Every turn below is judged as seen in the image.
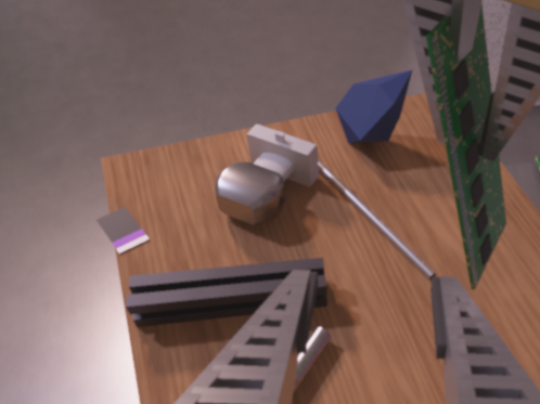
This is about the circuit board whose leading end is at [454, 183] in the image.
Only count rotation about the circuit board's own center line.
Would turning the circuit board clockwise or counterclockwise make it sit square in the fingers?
Clockwise
